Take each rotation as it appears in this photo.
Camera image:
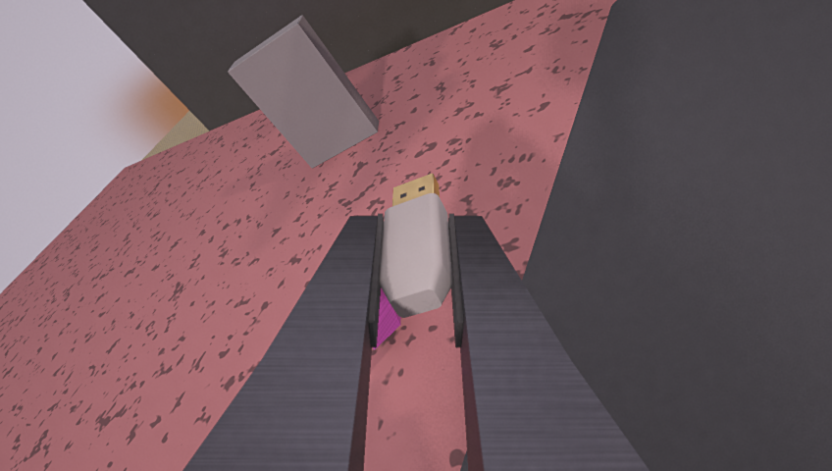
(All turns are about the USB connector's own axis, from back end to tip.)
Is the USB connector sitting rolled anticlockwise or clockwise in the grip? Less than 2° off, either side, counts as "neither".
Anticlockwise
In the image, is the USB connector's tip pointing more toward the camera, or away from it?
Away
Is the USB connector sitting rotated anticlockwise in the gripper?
Yes
